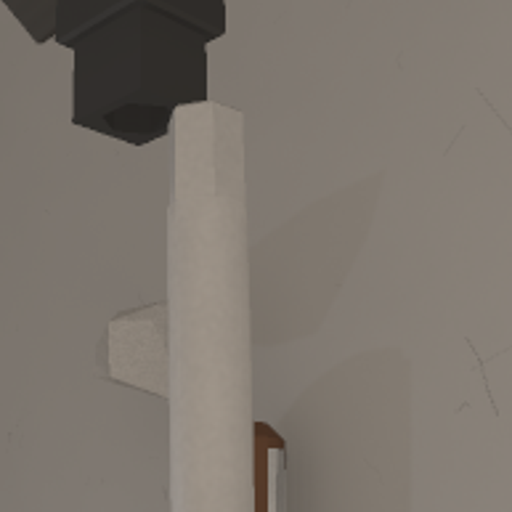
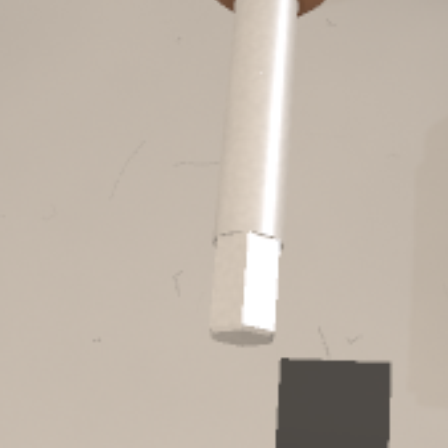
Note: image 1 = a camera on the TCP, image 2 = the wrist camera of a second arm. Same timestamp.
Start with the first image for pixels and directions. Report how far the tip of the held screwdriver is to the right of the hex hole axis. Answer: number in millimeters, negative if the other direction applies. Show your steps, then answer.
Leading end at x=204, y=114, hex hole at x=139, y=119
Gap along the axis ≈ 3.0 mm
Pushed straight in, it lands at x=204, y=87
Its miss has a component of 64.9 px to the right
Scale that way ≈ 10.14 px/mm
Offset = 64.9 / 10.14 = 6.4 mm
Answer: 6.4
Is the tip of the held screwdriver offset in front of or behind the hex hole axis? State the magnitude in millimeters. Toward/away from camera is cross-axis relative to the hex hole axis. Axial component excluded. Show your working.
The first image: leading end at x=204, y=114, hex hole at x=139, y=119
The second image: leading end at x=241, y=338, hex hole at x=335, y=372
Let g be the gap along the axis, d the offset away from the first image's camera, and s the offset to the right in the first image
s ≈ 6.4 mm
In the first image it looks -0.5 mm out along the axis: 0.9 g + 0.44 d - 0.02 s = -0.5
In the second image it looks -9.5 mm across the axis (right is positive): 0.72 d - 0.7 s = -9.5
Solving: g = 3.0 mm, d = -7.0 mm
Answer: In front, 7.0 mm
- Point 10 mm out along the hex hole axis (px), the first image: x=139, y=207
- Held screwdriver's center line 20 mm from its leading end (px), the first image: x=209, y=314
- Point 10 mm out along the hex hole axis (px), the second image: x=339, y=276
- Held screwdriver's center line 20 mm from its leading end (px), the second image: x=254, y=158
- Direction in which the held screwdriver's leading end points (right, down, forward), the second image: [-0.06, 0.95, -0.29]
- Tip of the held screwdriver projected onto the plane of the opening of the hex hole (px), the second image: x=239, y=367
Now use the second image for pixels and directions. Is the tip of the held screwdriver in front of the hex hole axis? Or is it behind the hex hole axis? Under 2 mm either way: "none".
none
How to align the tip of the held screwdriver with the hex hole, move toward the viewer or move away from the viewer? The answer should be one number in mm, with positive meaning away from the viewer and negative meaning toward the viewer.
-0.3
